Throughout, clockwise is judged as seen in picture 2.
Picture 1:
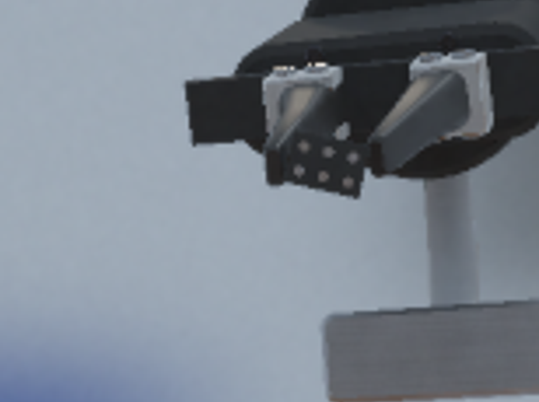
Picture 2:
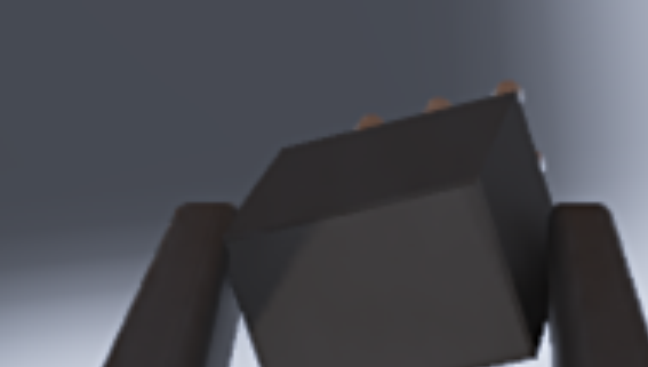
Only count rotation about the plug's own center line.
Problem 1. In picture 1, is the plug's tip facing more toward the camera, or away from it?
toward
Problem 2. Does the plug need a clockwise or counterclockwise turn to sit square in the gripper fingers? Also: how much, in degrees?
18 deg clockwise
